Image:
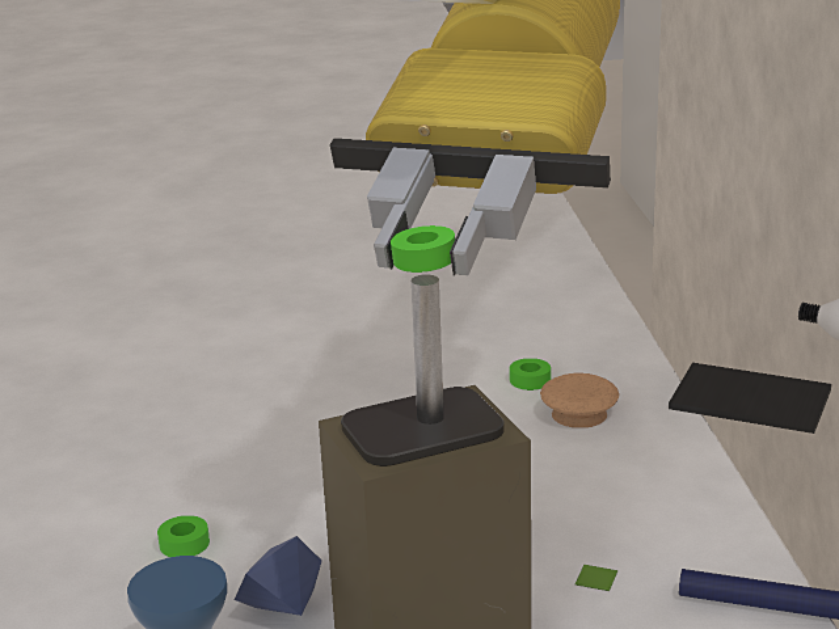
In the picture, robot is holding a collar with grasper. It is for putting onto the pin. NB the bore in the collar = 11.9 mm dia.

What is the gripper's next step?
Swing the collar's top 5° right, pivoting on its leading end. Then push it straight on.
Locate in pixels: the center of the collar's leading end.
(425, 259)
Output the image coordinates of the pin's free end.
(425, 280)
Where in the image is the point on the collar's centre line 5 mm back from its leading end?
(423, 247)
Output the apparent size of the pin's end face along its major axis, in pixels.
28
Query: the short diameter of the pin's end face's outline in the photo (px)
11
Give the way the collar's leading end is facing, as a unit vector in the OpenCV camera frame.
[0.13, 0.90, 0.41]
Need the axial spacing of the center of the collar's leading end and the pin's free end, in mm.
8.1
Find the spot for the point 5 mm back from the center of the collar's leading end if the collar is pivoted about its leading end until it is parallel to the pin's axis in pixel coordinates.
(425, 247)
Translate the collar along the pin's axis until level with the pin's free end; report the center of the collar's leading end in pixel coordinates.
(426, 279)
